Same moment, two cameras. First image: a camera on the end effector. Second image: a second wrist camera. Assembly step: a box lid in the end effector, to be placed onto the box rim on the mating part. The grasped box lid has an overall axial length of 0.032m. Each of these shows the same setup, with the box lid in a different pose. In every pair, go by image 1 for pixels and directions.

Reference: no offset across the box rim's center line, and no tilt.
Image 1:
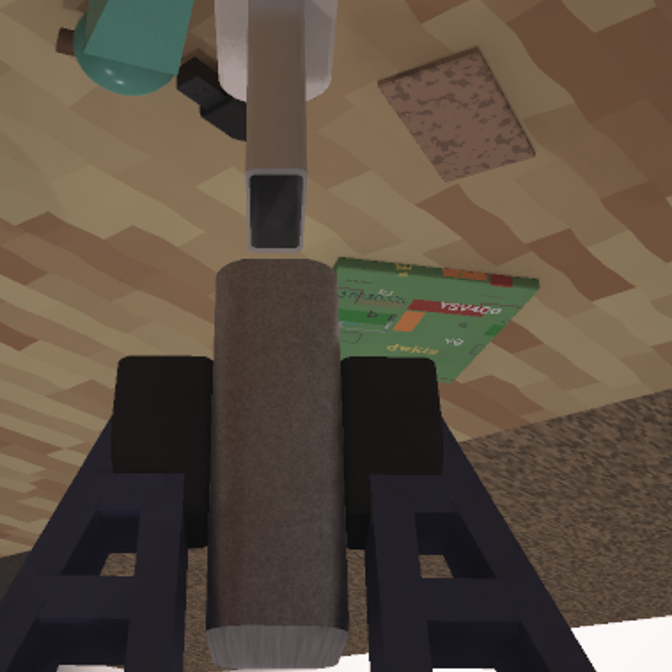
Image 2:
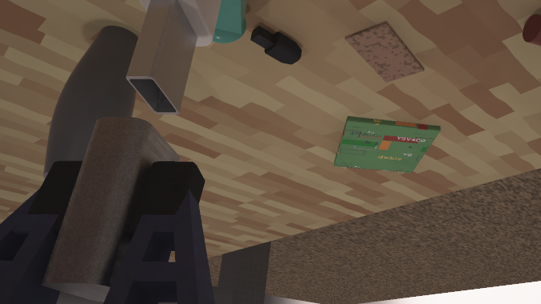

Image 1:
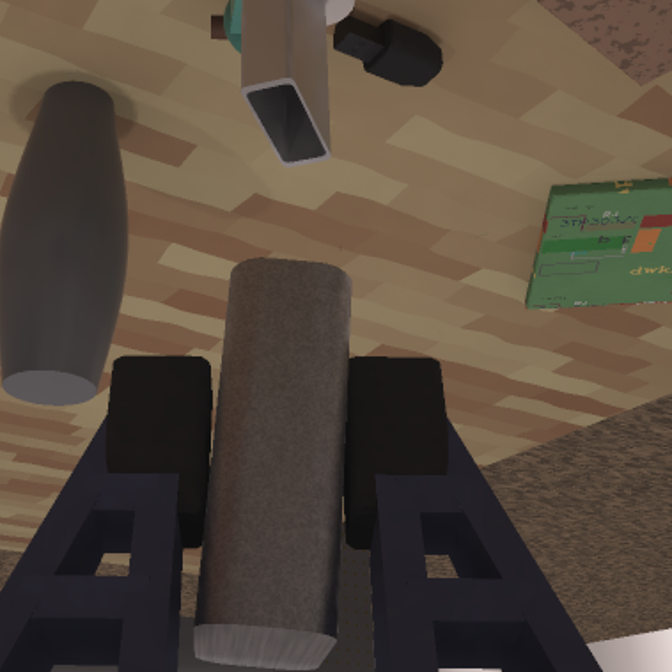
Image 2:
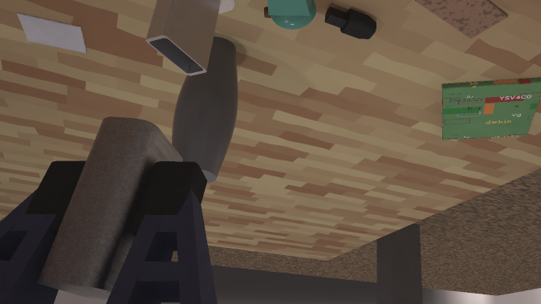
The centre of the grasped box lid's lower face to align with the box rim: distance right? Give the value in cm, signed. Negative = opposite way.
0.05

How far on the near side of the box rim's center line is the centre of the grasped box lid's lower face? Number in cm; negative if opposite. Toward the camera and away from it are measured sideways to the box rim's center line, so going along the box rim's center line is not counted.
0.34

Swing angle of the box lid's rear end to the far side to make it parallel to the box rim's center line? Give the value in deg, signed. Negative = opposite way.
0

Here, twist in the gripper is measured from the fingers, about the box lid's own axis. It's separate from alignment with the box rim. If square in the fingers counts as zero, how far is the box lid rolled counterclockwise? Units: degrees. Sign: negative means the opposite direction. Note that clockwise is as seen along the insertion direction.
-3
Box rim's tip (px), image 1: (287, 125)
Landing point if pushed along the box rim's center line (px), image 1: (283, 106)

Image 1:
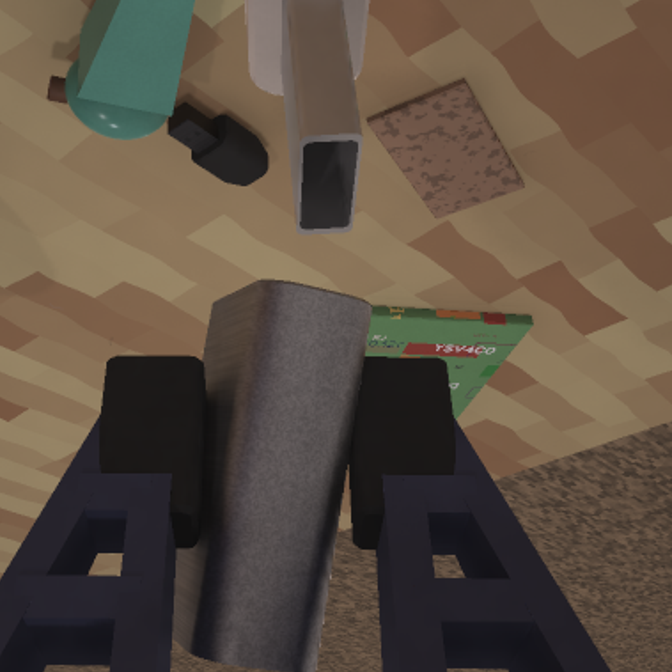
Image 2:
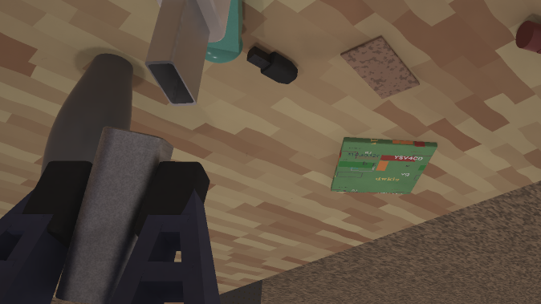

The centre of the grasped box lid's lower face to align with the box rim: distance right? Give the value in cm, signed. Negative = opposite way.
0.51

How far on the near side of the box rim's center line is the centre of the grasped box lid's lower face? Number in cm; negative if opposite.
-0.16

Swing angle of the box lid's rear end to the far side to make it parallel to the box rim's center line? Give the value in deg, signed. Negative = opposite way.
-21

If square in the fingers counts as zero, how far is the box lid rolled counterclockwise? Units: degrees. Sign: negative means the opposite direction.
-17
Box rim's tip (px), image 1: (327, 187)
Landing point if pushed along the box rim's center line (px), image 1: (279, 202)

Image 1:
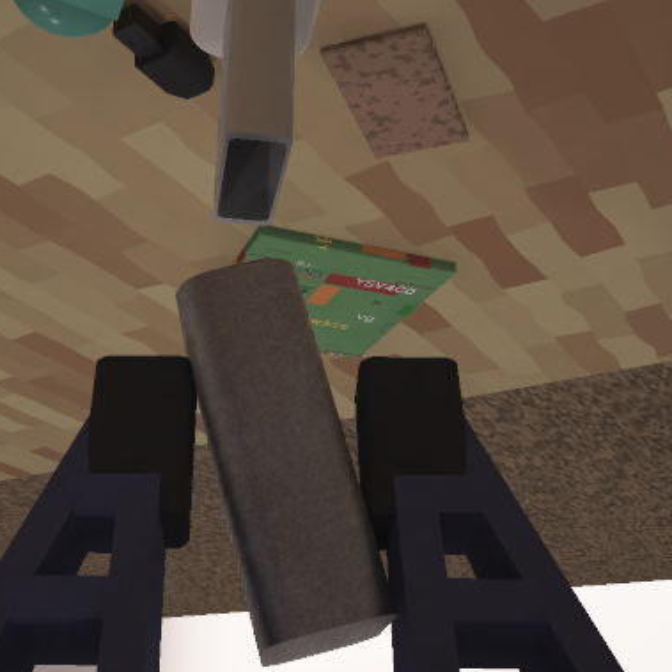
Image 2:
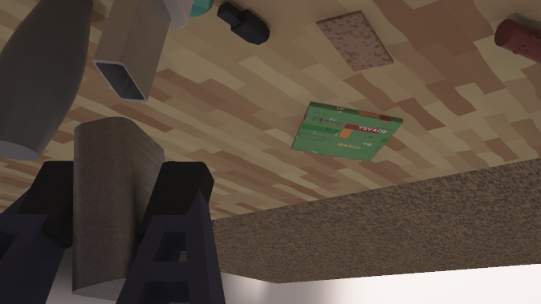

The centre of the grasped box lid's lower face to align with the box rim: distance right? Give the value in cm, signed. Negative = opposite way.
0.08

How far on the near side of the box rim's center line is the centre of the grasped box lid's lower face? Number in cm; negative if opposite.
-0.82

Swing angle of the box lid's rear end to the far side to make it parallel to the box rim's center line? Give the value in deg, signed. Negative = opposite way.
-1

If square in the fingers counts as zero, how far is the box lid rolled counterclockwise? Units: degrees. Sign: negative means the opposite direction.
0
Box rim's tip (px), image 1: (250, 182)
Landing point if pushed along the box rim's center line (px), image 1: (240, 224)
